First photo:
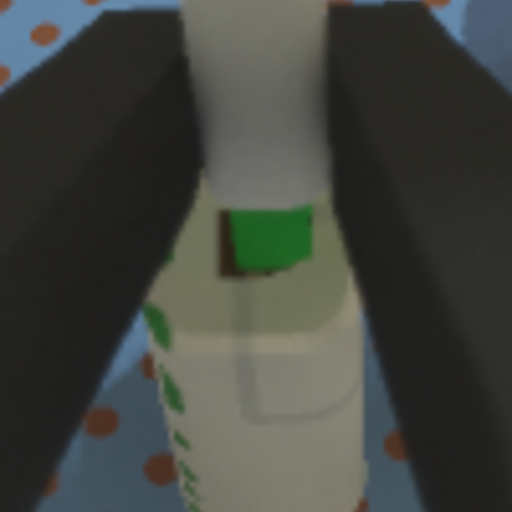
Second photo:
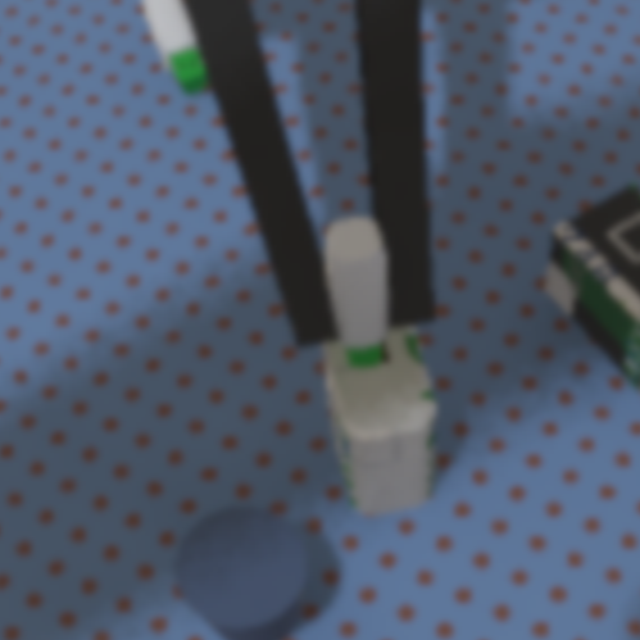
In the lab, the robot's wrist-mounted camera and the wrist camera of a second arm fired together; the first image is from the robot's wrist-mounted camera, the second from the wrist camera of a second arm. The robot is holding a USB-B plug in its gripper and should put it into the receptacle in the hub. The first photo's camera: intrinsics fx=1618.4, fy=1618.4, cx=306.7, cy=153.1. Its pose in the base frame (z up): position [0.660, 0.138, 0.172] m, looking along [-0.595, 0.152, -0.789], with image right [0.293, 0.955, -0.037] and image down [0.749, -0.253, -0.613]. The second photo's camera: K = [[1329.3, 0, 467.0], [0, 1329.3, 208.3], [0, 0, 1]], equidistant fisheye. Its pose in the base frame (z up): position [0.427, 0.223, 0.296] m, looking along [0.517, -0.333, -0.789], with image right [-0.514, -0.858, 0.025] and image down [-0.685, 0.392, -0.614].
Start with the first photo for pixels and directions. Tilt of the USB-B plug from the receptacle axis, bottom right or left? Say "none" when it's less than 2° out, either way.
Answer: none
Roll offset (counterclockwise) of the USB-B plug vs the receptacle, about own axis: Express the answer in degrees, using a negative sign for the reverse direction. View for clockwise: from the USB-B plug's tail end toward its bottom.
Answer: 0.0
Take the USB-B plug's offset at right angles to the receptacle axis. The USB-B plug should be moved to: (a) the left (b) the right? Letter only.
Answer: a
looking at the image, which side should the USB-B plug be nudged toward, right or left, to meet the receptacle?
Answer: left
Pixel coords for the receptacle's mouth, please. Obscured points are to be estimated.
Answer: (255, 243)
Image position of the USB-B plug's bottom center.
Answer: (275, 235)
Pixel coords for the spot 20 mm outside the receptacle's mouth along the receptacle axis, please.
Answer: (241, 114)
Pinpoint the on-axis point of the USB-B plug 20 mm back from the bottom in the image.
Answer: (263, 107)
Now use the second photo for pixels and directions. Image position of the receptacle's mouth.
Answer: (370, 350)
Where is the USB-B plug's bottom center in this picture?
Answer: (362, 354)
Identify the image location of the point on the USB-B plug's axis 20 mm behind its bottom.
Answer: (359, 304)
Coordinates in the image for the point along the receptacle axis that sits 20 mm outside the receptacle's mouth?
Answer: (367, 300)
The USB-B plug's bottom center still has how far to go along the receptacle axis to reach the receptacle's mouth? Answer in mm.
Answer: 0 mm
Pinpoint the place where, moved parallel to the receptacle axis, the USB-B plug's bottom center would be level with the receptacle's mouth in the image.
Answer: (362, 354)
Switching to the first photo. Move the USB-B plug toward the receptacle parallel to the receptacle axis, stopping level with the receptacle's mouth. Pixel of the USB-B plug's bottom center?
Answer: (275, 236)
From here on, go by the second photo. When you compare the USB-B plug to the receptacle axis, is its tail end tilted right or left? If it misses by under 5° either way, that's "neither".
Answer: neither
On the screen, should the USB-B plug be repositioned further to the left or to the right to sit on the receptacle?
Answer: It should be repositioned further to the right.
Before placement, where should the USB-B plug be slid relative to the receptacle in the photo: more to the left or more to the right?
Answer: It should be slid more to the right.
